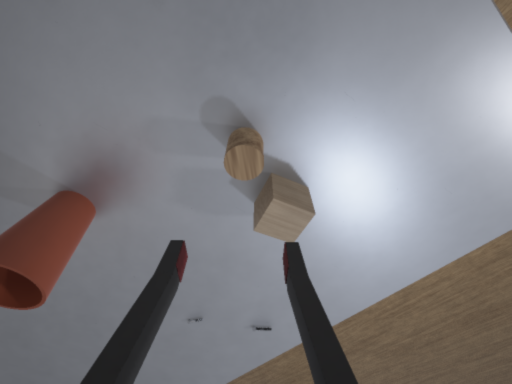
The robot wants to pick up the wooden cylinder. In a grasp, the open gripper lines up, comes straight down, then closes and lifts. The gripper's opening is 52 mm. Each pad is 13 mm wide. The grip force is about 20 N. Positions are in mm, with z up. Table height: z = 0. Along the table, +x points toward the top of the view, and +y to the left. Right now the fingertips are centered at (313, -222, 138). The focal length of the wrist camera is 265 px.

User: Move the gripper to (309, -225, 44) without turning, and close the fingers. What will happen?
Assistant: The fingers miss it, and close on air.
